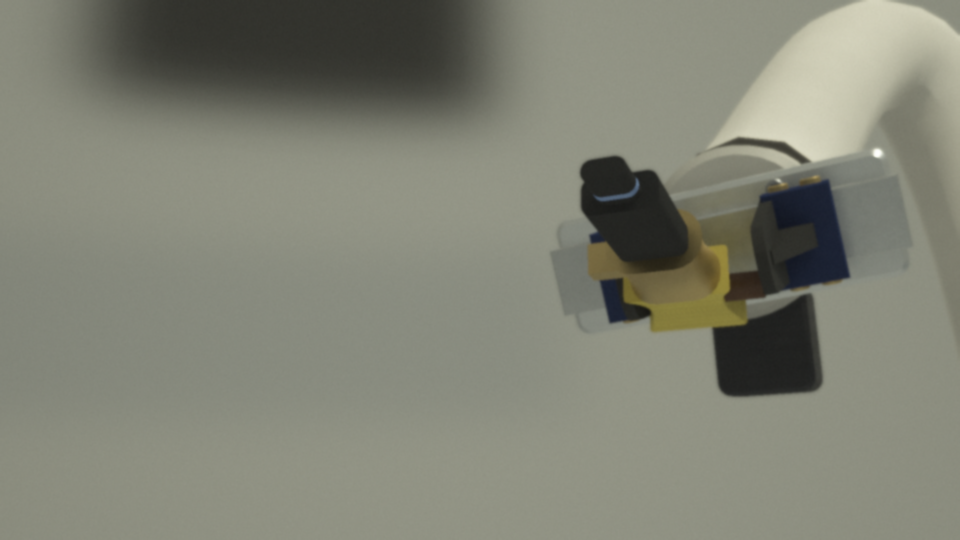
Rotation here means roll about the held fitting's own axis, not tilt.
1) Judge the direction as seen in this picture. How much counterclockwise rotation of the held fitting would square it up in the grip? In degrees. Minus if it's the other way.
6
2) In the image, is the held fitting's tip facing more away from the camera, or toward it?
toward
